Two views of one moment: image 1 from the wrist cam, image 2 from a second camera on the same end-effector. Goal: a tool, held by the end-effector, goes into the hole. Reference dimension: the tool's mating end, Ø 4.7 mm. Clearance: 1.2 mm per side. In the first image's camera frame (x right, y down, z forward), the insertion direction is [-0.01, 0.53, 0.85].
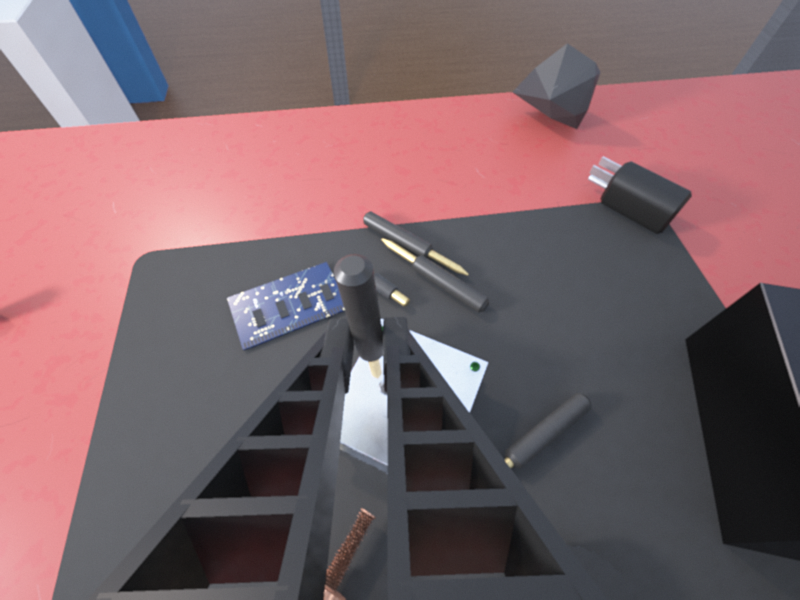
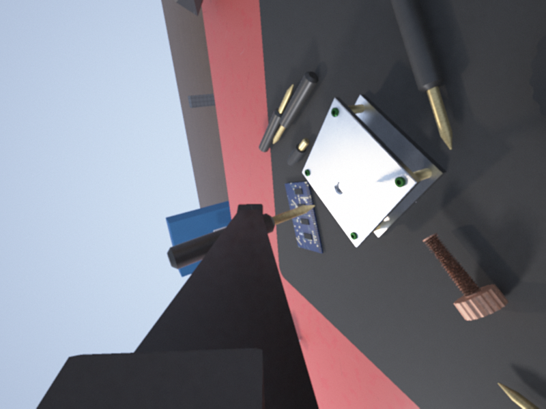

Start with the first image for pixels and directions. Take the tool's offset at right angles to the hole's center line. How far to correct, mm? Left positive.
-4 mm
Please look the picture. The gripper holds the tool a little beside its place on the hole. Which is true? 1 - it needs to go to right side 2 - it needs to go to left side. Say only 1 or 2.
1
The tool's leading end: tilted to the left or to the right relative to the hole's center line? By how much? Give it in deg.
right, 2°
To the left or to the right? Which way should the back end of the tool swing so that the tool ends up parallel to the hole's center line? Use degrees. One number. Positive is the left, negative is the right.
-2
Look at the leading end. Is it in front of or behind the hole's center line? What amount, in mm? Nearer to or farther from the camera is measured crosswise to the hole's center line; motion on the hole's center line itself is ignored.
in front, 4 mm
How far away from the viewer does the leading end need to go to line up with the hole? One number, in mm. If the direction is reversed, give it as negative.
4
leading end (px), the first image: (377, 378)
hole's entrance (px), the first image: (387, 386)
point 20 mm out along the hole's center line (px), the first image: (386, 370)
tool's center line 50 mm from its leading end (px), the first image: (365, 323)
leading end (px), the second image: (314, 205)
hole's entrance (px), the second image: (338, 188)
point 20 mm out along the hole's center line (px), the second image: (312, 196)
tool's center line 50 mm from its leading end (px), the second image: (234, 235)
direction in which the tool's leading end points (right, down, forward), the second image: [0.85, -0.29, 0.43]
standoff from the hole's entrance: 22 mm
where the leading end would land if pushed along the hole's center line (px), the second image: (343, 196)
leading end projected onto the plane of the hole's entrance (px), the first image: (379, 395)
